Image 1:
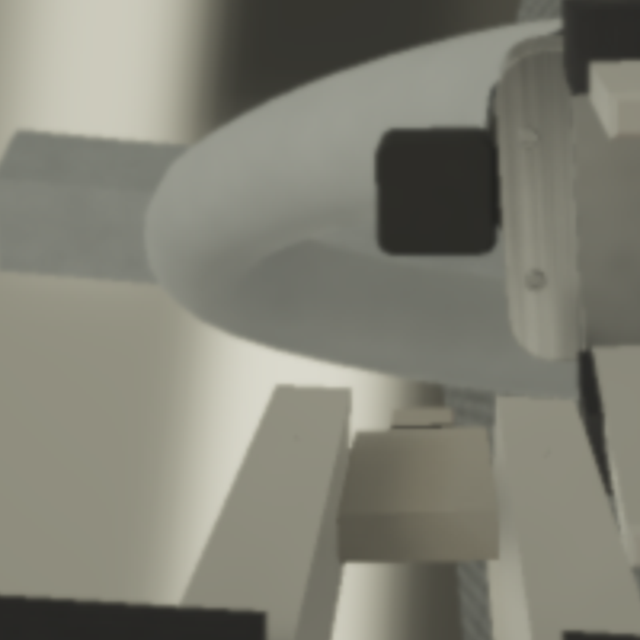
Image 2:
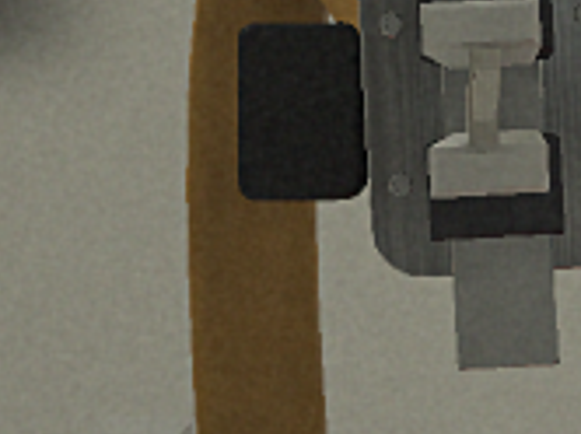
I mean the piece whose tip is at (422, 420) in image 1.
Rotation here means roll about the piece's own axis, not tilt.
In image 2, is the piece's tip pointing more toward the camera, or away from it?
toward
